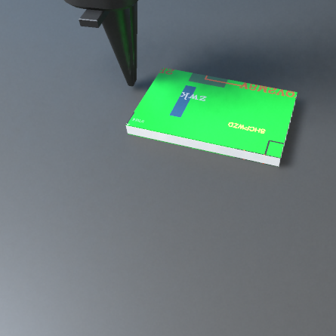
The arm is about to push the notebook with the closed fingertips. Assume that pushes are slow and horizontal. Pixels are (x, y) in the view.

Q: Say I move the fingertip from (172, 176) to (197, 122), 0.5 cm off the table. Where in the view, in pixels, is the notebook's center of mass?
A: (215, 112)

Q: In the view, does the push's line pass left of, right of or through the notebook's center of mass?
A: Left of it

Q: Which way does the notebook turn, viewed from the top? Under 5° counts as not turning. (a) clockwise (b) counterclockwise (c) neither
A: a
